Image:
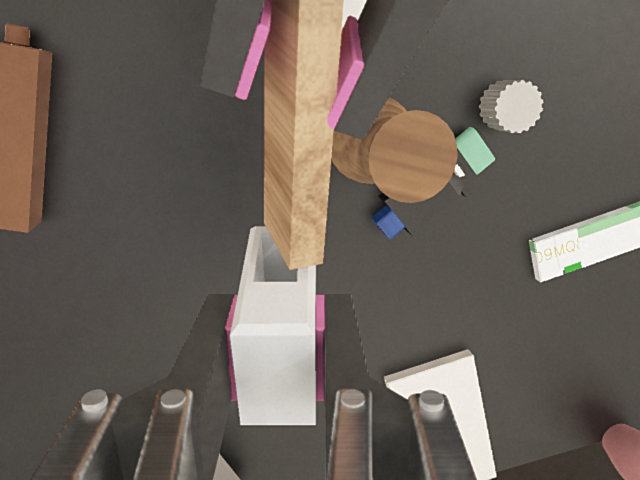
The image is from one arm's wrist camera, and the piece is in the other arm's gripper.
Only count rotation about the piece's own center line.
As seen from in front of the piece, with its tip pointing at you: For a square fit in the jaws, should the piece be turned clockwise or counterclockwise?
counterclockwise
